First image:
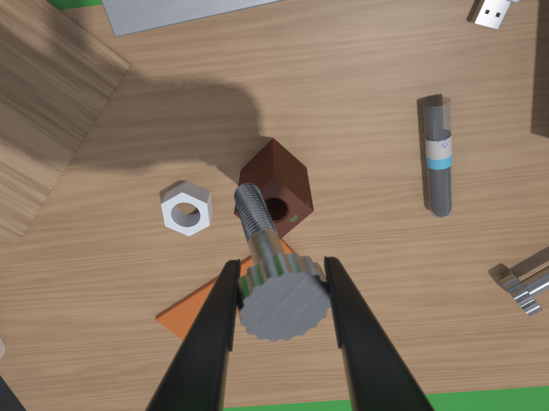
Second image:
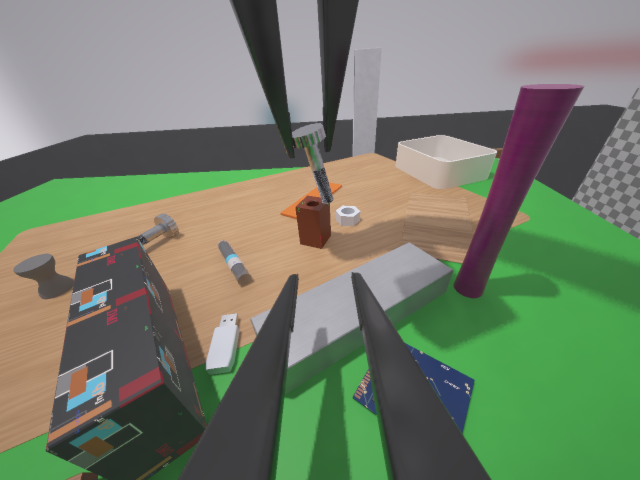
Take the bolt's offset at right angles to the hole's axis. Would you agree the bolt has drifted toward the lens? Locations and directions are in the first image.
Yes
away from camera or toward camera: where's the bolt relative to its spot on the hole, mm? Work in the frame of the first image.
toward camera, 11 mm
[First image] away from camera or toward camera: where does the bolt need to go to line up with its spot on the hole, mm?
away from camera, 11 mm
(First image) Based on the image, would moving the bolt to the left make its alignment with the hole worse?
Yes
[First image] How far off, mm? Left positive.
13 mm
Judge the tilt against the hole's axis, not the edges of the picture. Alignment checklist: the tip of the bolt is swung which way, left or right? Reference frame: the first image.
left
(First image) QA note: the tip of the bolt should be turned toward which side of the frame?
Right
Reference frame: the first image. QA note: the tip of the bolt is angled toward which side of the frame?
Left
